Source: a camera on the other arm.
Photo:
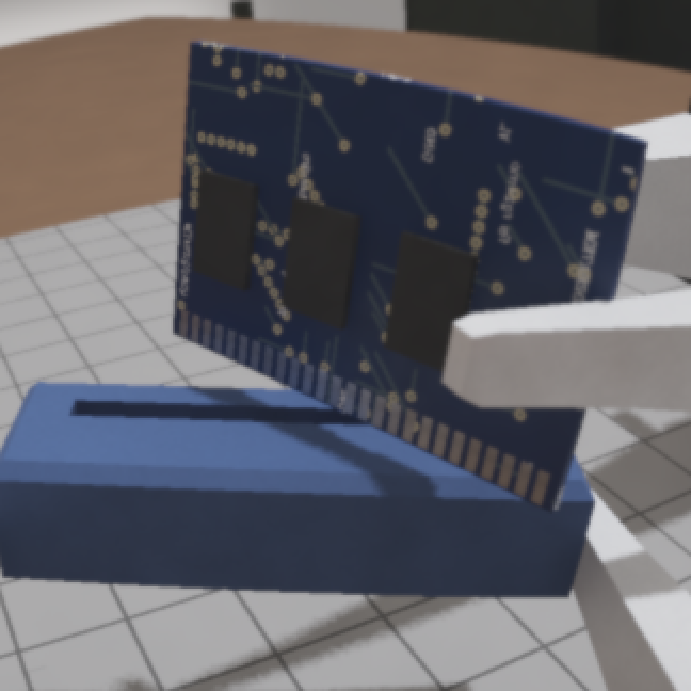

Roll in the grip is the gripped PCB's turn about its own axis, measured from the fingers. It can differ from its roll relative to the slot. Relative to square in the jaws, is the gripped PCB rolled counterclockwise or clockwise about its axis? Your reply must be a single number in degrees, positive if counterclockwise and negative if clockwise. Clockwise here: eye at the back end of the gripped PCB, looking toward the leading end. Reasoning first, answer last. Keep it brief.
Across its leading end, its midline runs from (180, 334) to (548, 508)
Square in the fingers, that would run from (254, 321) to (472, 541)
So it's rolled about 26° counterclockwise
Answer: 26
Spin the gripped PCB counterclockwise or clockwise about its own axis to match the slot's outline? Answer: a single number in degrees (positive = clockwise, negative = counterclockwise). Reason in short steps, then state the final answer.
Across its leading end, its midline runs from (180, 334) to (548, 508)
Matched to the slot, that would run from (111, 388) to (564, 433)
So it's rolled about 40° clockwise
Answer: -40
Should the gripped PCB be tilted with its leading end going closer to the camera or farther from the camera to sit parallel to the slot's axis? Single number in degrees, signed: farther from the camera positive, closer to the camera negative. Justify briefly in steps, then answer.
Leading end at (344, 410)
30 mm back along its center line: (381, 146)
If it were straight, that would be at (361, 148)
The difference has a component of 3.9 px farther from the camera
At about 2.42 px/mm, that's 3.9 / 2.42 = 1.6 mm
Its back end leans asin(1.6 / 30) = 3° that way, so its leading end points closer to the camera
Answer: 3
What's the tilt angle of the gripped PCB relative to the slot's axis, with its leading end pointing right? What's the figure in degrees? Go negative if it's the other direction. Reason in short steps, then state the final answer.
Leading end at (344, 410)
30 mm back along its center line: (381, 146)
If it were straight, that would be at (361, 148)
The difference has a component of 20.2 px right
At about 9.99 px/mm, that's 20.2 / 9.99 = 2.0 mm
Its back end leans asin(2.0 / 30) = 4° that way, so its leading end points left
Answer: -4
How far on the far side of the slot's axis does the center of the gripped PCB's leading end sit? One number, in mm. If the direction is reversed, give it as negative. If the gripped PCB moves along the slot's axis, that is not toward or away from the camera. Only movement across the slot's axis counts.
-4.9
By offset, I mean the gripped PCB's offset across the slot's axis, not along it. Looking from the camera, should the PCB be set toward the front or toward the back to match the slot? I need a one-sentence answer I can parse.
It should be set toward the back.
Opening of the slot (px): (304, 415)
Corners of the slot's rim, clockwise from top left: (74, 400), (529, 416), (536, 432), (68, 415)
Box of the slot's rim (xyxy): [68, 400, 536, 432]
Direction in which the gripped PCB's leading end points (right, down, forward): [-0.06, 0.87, 0.49]
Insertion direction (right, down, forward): [0.02, 0.85, 0.53]
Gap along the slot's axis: 3.9 mm
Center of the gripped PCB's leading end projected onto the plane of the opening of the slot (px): (341, 439)
